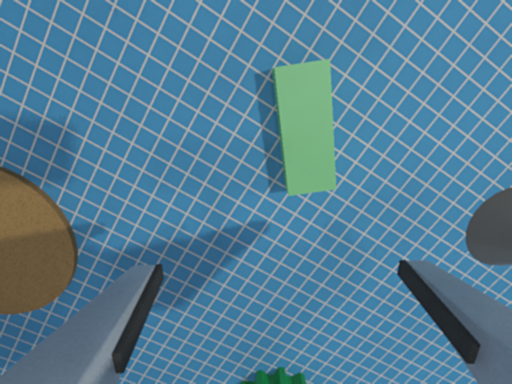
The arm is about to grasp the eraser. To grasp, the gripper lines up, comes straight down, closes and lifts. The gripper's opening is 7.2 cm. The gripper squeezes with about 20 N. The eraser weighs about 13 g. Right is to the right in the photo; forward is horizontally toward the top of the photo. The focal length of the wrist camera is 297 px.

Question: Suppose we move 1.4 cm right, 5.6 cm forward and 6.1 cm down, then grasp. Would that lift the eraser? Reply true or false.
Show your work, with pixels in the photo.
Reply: Open fingertips: (219, 77) and (383, 76)
Their height above the table: 0.5 cm
Way in: clear.
The fingers overlap it by 0.7 cm from their tips.
Width at the pads: 2.3 cm
Once gripped, the pads press on it about 5° from head-on.
Weight: about 13 g
Center of mass: (305, 130), 2.3 cm horizontally from the middle of where it's gripped
The pads can hold that.
Answer: true

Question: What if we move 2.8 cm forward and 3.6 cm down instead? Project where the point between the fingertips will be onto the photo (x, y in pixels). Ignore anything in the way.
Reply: (273, 151)

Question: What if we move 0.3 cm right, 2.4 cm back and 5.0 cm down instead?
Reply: (275, 249)
